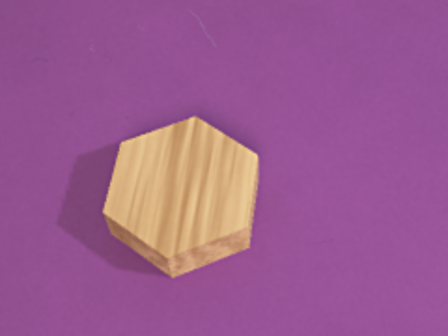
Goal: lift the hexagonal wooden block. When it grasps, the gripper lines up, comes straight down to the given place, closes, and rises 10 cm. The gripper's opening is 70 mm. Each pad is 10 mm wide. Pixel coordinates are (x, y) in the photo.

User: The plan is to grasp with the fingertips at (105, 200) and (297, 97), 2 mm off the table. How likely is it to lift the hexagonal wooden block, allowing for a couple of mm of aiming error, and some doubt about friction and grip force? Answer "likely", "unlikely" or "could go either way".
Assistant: could go either way
